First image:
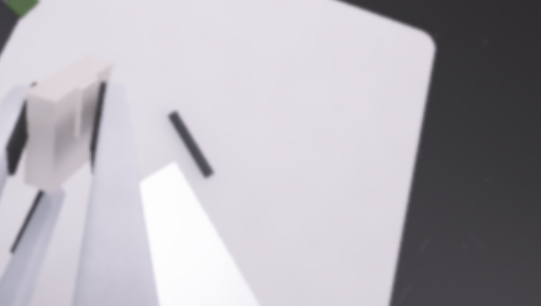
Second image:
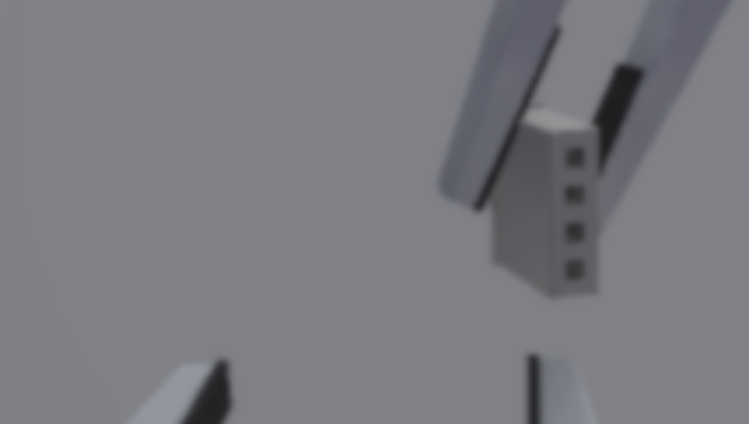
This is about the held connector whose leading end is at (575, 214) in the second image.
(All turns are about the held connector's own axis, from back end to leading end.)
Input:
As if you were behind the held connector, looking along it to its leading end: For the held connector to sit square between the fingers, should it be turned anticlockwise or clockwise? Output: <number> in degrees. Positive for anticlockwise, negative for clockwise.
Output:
26

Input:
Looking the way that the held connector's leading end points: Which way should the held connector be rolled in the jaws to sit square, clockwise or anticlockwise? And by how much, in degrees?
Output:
anticlockwise, 26 deg

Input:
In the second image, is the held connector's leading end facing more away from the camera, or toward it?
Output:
toward
